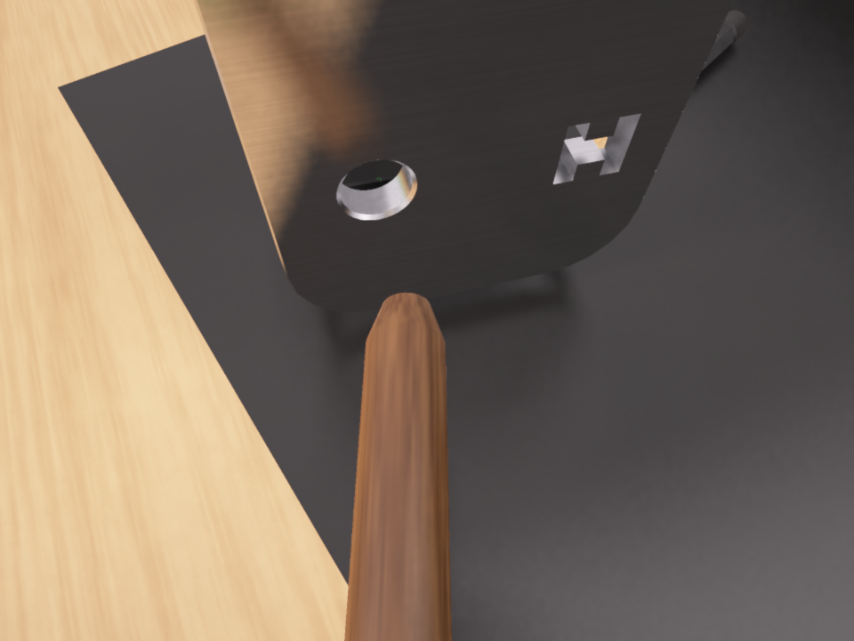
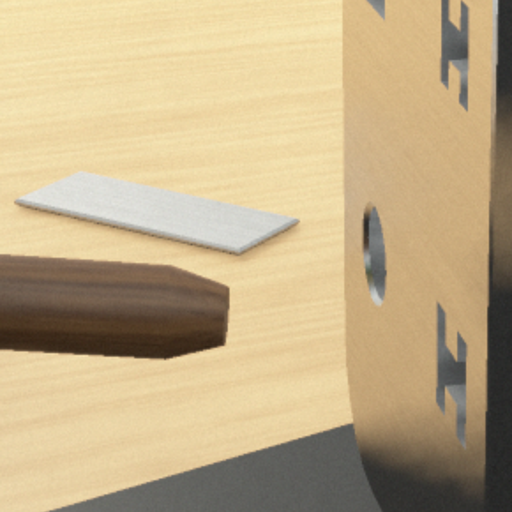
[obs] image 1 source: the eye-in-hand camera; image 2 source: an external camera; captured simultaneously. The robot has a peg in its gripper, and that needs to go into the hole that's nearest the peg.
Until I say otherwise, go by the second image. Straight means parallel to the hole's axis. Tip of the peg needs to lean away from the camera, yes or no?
Yes
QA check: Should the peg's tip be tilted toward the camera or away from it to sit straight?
The tip should be tilted 12.6° away from the camera.
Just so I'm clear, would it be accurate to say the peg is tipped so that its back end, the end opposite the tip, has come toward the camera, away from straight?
No
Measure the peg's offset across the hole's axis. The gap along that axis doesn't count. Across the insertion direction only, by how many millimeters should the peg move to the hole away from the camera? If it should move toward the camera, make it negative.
-2.5 mm
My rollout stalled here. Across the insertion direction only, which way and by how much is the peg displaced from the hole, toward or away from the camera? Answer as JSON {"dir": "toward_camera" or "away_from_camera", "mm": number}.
{"dir": "away_from_camera", "mm": 2.5}
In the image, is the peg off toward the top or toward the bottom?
Bottom
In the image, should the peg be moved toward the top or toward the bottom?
Top
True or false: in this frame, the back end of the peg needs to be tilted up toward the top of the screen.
False
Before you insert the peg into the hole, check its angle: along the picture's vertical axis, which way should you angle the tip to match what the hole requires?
Up
